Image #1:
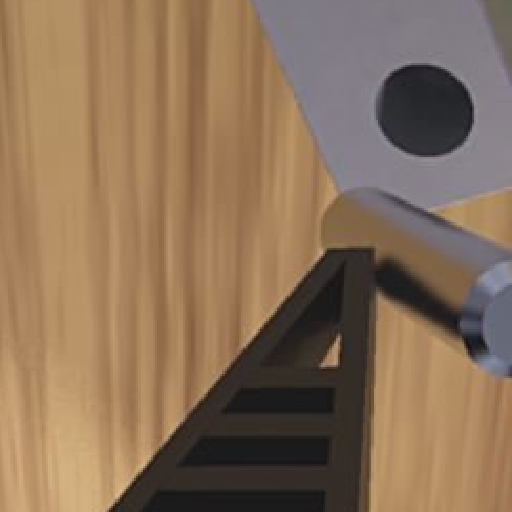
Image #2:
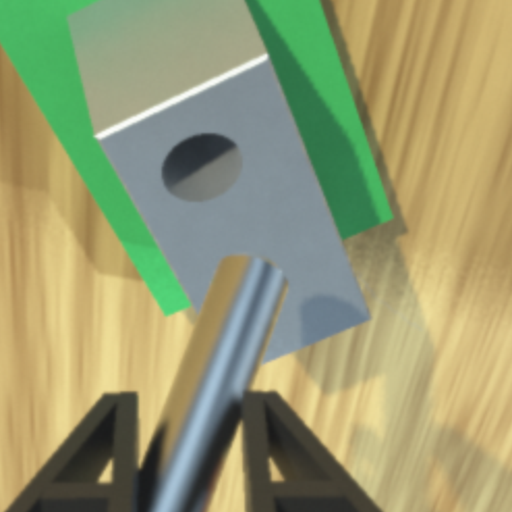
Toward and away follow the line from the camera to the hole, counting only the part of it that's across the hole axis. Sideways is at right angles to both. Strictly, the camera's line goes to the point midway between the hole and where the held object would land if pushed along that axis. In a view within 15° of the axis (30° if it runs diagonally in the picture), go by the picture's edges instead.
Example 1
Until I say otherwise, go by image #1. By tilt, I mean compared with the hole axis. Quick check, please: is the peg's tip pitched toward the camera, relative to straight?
No
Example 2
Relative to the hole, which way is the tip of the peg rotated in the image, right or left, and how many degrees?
Left, 19 degrees
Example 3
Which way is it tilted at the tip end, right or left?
left
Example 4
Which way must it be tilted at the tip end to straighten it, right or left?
right
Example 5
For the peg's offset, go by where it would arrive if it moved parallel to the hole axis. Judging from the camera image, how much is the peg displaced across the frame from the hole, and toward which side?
0.7 mm toward the left
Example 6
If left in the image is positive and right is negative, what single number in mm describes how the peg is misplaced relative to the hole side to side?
+0.7 mm
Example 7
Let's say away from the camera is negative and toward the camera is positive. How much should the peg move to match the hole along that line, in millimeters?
+3.0 mm
